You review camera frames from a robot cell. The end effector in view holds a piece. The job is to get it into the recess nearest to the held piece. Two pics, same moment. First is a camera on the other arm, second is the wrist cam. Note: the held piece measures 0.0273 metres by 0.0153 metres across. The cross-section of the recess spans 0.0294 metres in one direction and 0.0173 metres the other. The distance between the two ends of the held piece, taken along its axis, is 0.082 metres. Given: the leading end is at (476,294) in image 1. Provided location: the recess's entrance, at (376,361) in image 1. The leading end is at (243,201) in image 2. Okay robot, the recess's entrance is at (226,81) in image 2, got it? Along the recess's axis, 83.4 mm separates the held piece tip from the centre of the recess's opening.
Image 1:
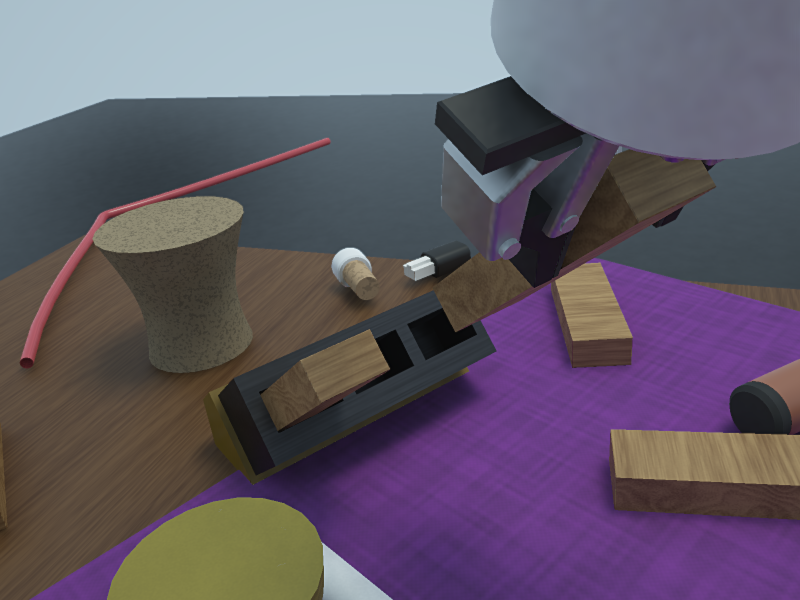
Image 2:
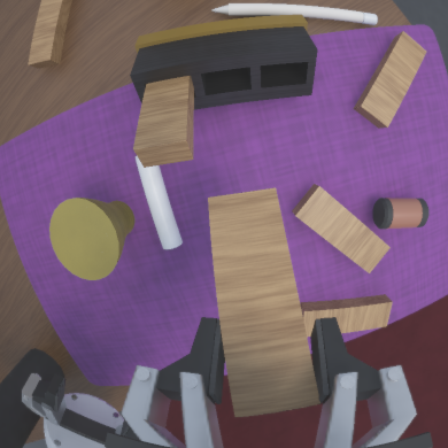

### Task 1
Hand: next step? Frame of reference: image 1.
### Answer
It's lined up and straight, so guide it straight in.
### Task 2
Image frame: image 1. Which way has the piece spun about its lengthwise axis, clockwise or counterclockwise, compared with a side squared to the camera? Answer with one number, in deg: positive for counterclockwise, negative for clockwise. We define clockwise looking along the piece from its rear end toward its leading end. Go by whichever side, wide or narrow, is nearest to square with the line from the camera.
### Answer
-7.0
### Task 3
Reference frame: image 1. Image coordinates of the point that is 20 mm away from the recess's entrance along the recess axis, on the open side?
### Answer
(395,348)
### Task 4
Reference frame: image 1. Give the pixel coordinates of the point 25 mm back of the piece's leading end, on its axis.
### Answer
(520,266)
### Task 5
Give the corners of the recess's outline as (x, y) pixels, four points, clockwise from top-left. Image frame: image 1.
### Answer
(337,355), (395,329), (414,365), (356,394)
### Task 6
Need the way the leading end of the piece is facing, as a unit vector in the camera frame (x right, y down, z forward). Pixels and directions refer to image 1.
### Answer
[-0.39, 0.31, 0.87]
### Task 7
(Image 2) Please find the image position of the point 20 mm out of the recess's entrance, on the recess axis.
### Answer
(229,102)
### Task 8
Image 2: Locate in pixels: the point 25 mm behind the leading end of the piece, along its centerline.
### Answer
(251,258)
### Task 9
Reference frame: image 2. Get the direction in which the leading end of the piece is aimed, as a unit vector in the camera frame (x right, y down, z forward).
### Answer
[-0.17, -0.83, 0.54]
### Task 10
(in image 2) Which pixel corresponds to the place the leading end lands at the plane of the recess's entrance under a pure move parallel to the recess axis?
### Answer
(228,81)
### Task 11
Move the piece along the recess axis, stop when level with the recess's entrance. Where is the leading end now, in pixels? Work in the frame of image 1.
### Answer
(378,359)
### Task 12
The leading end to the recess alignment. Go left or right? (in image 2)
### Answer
Left
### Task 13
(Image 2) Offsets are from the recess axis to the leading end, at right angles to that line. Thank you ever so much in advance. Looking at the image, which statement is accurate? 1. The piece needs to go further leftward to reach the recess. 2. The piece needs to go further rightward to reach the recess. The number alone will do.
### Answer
1
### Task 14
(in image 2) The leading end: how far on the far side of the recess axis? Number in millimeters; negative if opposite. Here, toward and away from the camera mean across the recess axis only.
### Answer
-0.2
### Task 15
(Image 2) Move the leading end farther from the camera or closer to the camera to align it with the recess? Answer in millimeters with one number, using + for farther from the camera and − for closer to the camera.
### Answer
0.2
